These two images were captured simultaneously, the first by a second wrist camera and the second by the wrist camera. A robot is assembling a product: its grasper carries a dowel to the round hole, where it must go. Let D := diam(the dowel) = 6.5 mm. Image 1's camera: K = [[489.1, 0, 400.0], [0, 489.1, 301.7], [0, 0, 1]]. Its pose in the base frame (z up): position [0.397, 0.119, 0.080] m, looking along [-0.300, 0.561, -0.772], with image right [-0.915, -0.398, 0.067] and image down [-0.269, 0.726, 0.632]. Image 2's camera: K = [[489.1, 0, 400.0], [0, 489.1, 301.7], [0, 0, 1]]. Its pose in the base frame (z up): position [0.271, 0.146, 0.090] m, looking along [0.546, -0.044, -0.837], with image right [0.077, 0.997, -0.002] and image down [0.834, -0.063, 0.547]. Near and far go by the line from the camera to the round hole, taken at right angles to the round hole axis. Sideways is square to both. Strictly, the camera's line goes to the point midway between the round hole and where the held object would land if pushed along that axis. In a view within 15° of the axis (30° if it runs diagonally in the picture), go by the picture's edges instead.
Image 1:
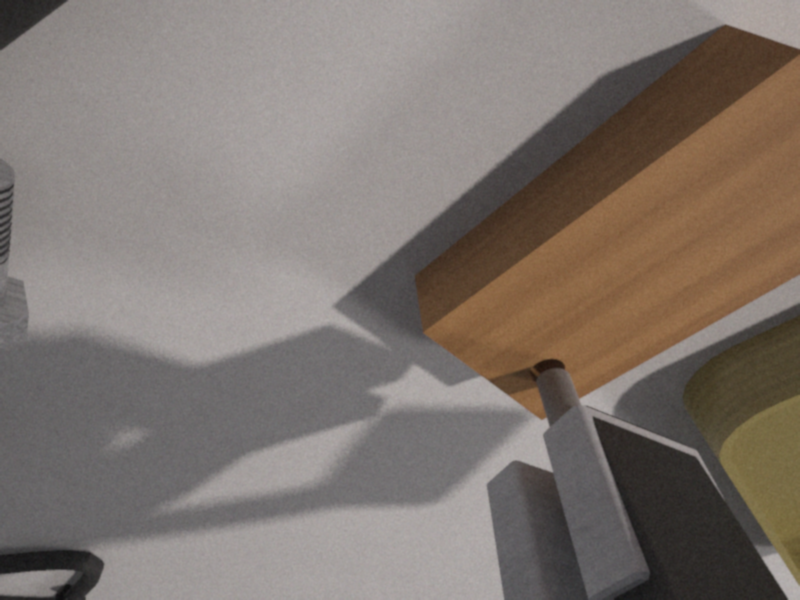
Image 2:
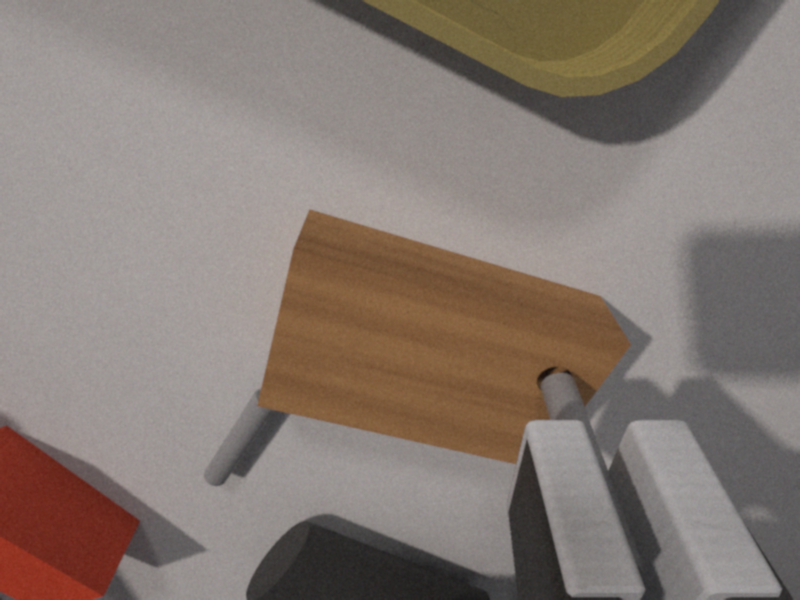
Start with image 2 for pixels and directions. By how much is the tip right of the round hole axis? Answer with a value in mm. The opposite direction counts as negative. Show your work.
Tip at (557, 382), round hole at (554, 379)
Gap along the axis ≈ 1.6 mm
Pushed straight in, it lands at (554, 377)
Its miss has a component of 1.4 px right
Scale that way ≈ 5.21 px/mm
Offset = 1.4 / 5.21 = 0.3 mm
Answer: 0.3
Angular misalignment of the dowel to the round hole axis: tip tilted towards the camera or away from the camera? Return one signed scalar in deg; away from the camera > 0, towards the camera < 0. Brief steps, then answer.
If it were straight, the dowel would be seen about 45° from end-on
It's seen about 49° from end-on
Its back end leans 49 - 45 = 4° away from the camera, so its tip points towards the camera
Answer: -4
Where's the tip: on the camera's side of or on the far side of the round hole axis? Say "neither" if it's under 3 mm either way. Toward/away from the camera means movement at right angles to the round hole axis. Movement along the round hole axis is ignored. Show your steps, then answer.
Image 2: tip at (557, 382), round hole at (554, 379)
Image 1: tip at (552, 378), round hole at (547, 371)
Let g be the gap along the axis, d the offset away from image 2's camera, and s the offset to the right in image 2
s ≈ 0.3 mm
In image 2 it looks 0.7 mm out along the axis: 0.71 g + 0.71 d = 0.7
In image 1 it looks 1.6 mm out along the axis: 0.78 g - 0.29 d + 0.56 s = 1.6
Solving: g = 1.6 mm, d = -0.6 mm
Answer: neither
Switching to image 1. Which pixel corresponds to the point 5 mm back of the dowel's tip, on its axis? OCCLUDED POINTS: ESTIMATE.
(559, 398)
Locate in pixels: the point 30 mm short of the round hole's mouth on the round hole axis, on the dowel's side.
(607, 522)
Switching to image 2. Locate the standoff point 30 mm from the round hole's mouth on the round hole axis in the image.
(607, 519)
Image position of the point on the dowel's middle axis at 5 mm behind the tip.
(563, 402)
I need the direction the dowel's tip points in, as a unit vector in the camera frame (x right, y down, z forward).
[0.01, -0.61, 0.79]
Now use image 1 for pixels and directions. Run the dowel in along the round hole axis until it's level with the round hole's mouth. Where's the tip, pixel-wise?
(550, 372)
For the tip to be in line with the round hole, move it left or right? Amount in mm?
0.5 mm left
